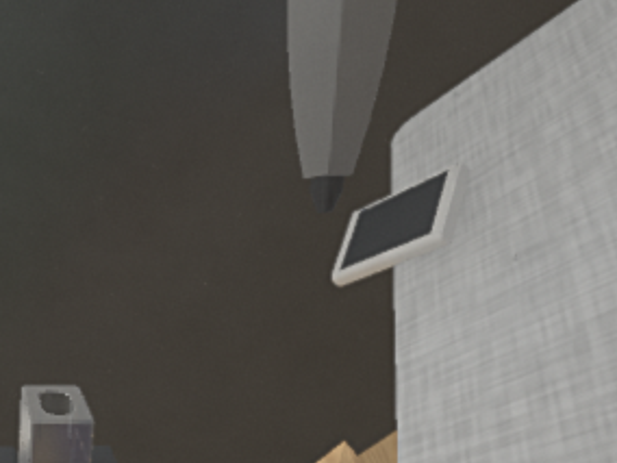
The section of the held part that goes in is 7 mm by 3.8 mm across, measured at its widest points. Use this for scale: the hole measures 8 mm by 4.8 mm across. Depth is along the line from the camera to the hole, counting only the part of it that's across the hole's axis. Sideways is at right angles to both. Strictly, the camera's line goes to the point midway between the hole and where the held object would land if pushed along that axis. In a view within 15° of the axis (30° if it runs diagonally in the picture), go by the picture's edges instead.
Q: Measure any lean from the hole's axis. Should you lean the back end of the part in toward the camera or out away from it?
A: toward
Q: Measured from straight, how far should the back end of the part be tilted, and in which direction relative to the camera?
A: 13°, toward the camera
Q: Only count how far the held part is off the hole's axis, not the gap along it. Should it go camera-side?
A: Yes.
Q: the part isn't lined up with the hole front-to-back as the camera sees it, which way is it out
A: back, away from the camera
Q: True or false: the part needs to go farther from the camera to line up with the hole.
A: False
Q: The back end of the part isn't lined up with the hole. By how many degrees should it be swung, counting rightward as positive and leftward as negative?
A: +5°
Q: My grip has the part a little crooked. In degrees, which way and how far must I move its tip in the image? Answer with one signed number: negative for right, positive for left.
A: 5°
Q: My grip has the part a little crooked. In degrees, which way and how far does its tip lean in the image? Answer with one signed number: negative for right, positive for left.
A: -5°
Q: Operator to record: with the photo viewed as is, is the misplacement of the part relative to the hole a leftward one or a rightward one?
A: Rightward
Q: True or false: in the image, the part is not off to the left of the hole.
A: True
